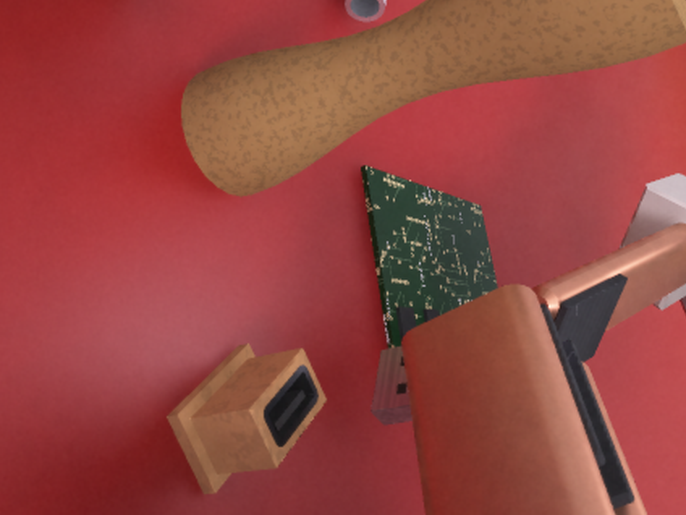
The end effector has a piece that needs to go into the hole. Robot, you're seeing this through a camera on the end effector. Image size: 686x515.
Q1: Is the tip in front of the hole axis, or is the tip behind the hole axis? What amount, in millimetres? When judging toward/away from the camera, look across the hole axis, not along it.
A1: behind, 13.6 mm

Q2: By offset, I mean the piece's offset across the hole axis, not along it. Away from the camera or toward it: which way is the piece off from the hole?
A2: away

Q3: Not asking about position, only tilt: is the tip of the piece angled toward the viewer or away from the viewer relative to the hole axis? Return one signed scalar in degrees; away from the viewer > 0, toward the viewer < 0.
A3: 0

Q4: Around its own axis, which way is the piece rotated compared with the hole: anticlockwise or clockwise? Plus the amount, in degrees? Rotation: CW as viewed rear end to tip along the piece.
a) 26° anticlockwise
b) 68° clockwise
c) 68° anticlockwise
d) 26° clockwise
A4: a

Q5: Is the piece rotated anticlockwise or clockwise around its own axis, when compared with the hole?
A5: anticlockwise

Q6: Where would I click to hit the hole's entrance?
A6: (292, 404)

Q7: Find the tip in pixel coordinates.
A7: (381, 386)

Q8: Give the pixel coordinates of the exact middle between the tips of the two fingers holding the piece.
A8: (495, 352)

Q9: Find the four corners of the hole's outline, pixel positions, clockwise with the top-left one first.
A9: (303, 370), (314, 395), (280, 440), (267, 413)

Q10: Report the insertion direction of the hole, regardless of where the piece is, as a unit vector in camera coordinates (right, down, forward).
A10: [-0.80, 0.31, 0.51]

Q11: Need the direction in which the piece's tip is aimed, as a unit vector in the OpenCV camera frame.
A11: [-0.80, 0.32, 0.50]

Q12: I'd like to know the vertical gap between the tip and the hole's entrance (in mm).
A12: 9.3 mm

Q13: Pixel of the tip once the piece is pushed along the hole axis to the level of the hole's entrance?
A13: (338, 393)
